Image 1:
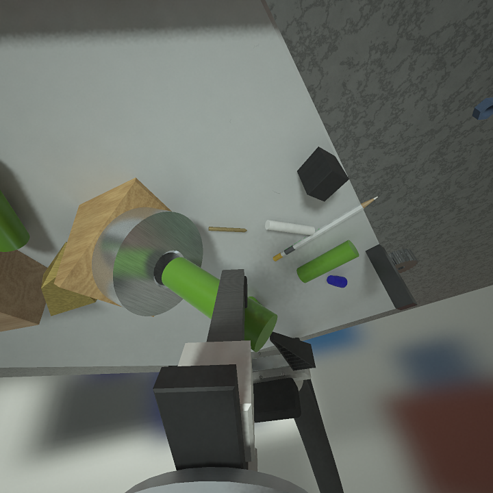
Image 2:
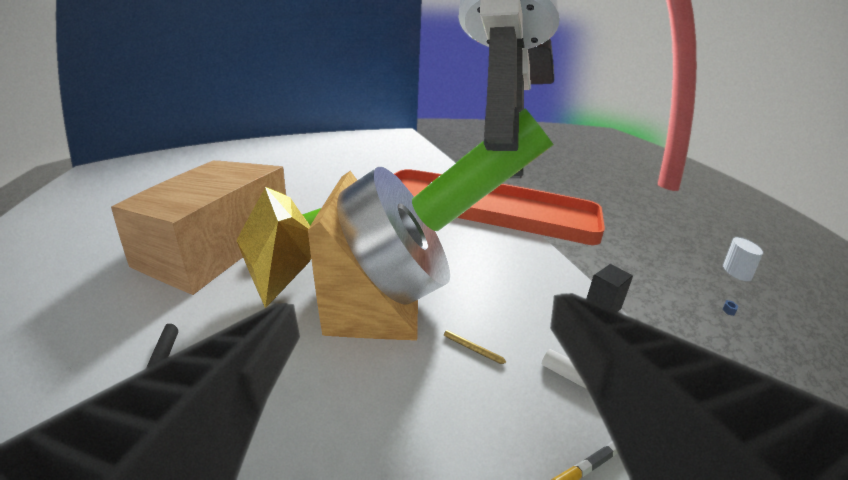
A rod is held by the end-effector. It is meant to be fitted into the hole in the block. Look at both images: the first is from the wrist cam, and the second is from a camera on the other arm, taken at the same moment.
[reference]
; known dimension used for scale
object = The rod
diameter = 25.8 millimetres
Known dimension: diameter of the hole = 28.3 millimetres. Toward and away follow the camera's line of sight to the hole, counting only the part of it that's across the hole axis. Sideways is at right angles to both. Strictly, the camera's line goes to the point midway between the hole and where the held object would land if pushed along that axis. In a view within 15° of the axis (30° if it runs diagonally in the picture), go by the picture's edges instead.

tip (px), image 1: (175, 271)
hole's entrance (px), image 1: (170, 269)
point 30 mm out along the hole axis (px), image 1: (197, 279)
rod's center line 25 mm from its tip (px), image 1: (198, 286)
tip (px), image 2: (426, 213)
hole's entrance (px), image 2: (412, 226)
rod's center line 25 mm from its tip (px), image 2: (457, 189)
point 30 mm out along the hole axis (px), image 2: (454, 200)
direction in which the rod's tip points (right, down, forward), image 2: [-0.73, 0.55, 0.40]
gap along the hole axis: 0.010 m
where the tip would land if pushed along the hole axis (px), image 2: (412, 222)
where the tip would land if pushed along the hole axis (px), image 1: (166, 268)
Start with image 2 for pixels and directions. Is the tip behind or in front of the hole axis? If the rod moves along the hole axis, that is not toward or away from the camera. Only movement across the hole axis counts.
behind
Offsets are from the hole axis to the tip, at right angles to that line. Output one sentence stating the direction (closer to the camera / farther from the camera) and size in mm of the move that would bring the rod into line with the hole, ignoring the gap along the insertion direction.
Move it 3 mm closer to the camera.
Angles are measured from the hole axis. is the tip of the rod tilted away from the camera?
yes
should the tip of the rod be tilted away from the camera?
no
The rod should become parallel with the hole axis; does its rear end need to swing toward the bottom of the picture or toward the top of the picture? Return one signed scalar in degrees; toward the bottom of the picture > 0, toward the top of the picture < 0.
7
